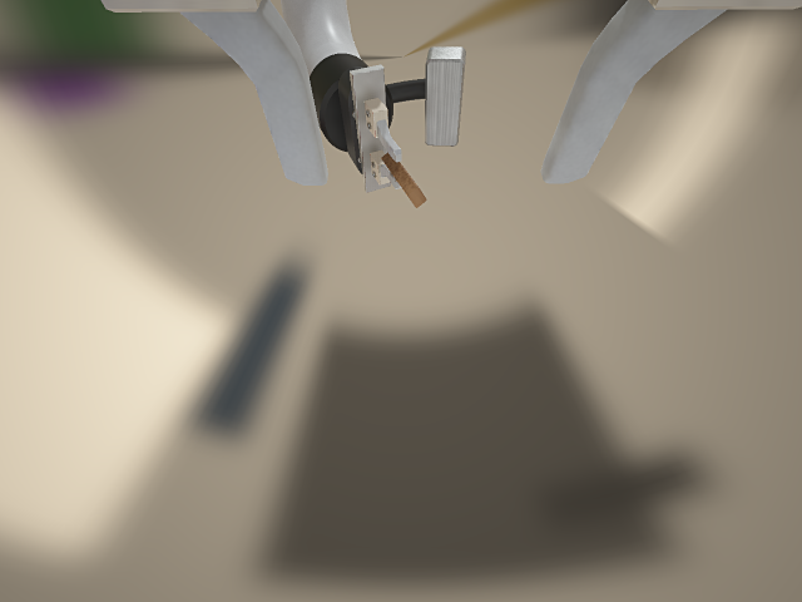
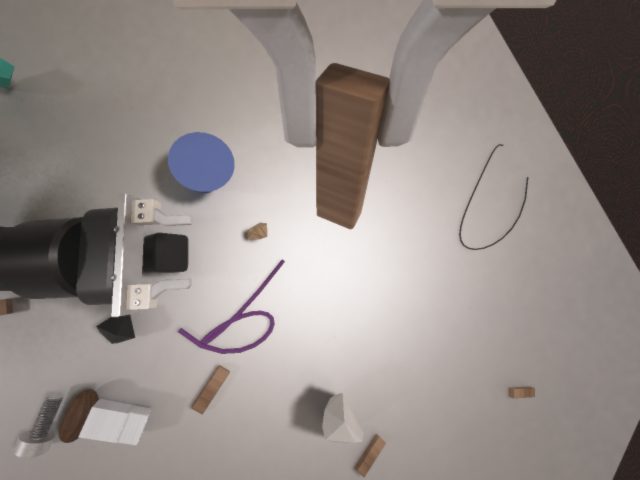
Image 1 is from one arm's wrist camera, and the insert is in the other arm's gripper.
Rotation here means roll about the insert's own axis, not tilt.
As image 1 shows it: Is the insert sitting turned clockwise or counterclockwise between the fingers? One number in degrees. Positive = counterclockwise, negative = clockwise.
27
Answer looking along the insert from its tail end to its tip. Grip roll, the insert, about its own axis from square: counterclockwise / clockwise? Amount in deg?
Clockwise, 27°
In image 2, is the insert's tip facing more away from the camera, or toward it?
Away
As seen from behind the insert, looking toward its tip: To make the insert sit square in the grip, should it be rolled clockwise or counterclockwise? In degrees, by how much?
Counterclockwise, 27°
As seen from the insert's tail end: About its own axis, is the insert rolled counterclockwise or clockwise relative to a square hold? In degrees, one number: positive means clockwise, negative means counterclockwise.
27
